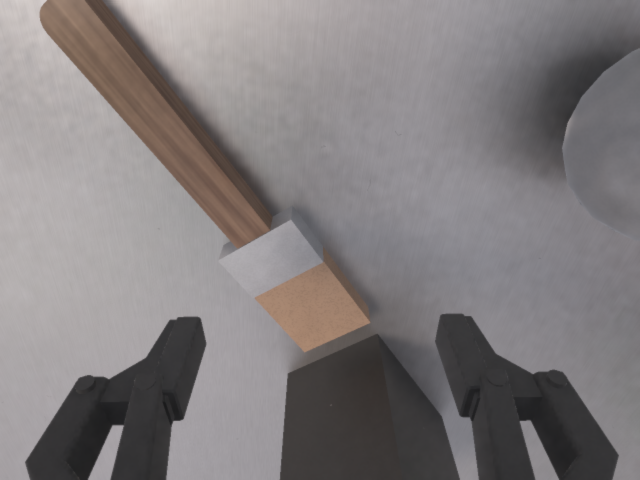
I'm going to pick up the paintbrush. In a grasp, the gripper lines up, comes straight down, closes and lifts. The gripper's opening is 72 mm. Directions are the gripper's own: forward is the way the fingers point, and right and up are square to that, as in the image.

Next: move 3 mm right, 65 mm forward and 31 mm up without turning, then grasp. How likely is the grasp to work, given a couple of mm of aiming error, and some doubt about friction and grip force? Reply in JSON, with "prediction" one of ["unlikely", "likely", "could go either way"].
{"prediction": "unlikely"}

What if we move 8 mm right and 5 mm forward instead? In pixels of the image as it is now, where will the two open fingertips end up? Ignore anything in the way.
[231, 318] and [456, 315]

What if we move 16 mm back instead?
[191, 371] and [451, 368]

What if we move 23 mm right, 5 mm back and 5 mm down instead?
[277, 353] and [511, 350]

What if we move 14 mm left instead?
[157, 330] and [391, 327]
